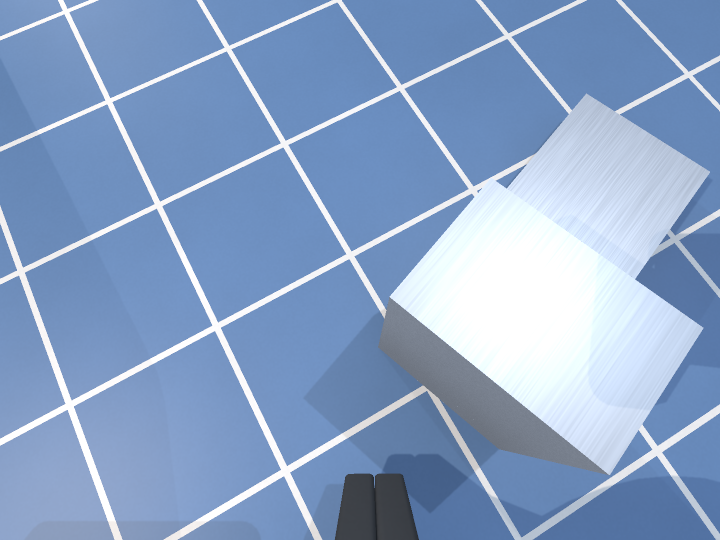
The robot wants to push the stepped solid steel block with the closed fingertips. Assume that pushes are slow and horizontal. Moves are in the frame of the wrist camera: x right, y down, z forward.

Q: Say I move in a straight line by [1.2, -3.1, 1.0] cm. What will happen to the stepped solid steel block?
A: It slides, and turns clockwise by about 10° (seen from above).

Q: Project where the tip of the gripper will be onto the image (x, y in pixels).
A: [423, 346]

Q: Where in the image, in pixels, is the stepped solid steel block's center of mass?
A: [526, 293]

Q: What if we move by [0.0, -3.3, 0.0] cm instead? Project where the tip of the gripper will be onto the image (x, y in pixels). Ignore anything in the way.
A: [374, 346]
